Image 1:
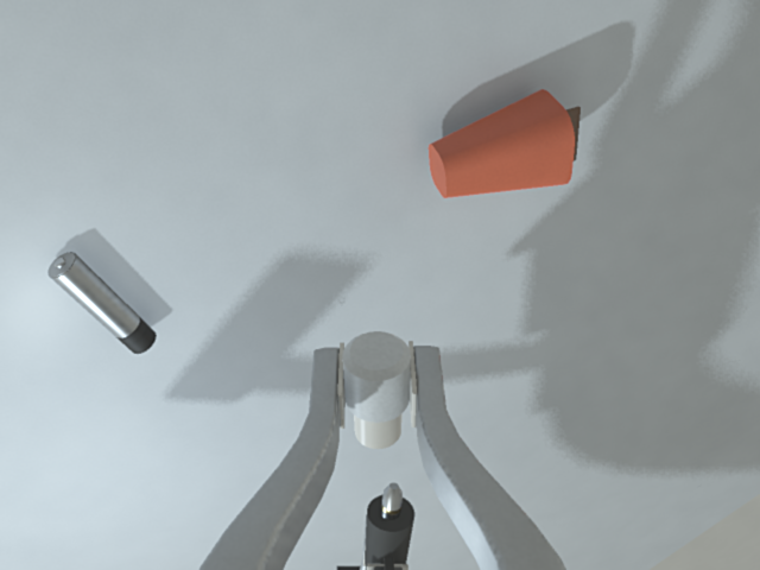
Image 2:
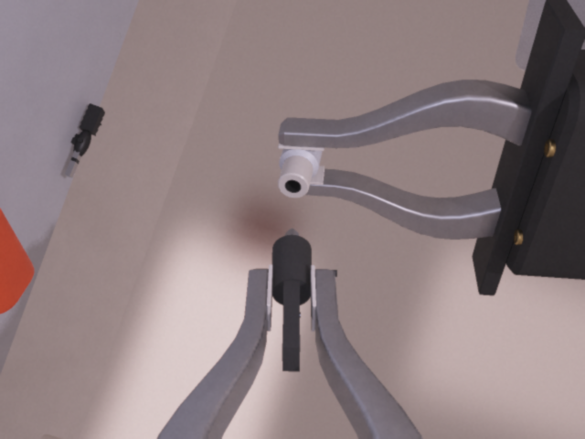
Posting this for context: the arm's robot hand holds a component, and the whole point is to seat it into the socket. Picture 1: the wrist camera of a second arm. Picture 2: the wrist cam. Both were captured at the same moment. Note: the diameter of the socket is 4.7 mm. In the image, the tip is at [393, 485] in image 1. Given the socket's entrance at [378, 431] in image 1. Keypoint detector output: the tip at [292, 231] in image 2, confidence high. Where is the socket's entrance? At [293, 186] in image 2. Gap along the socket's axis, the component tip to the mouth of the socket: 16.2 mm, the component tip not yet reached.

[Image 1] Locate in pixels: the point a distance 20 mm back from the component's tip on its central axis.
[387, 546]

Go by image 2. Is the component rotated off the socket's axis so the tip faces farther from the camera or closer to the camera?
farther

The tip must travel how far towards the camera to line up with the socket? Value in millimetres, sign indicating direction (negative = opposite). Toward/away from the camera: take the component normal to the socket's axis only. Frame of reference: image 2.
+2.6

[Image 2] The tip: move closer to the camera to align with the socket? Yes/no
yes

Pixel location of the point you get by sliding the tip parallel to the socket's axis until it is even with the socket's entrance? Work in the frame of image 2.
[300, 195]

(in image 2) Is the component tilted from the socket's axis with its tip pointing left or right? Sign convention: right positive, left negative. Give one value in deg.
-8

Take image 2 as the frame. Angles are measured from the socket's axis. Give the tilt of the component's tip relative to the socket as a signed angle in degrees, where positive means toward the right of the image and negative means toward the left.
-8°

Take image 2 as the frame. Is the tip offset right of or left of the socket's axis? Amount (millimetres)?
right, 3.0 mm

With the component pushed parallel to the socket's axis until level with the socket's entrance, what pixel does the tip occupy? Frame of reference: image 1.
[394, 440]

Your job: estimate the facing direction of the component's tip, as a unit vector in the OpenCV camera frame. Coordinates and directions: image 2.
[0.00, -0.61, 0.80]

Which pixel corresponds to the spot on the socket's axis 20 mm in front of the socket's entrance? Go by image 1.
[379, 486]

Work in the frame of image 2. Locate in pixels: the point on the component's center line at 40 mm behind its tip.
[291, 339]

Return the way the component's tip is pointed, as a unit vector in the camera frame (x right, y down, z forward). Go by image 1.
[0.07, -0.85, -0.52]

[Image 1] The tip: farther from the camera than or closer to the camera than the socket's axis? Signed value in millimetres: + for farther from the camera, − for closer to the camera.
-2.4

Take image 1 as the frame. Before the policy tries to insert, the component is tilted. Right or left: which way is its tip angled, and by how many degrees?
Right, 5 degrees

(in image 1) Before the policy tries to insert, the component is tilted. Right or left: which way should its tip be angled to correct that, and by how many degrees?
Left, 5 degrees
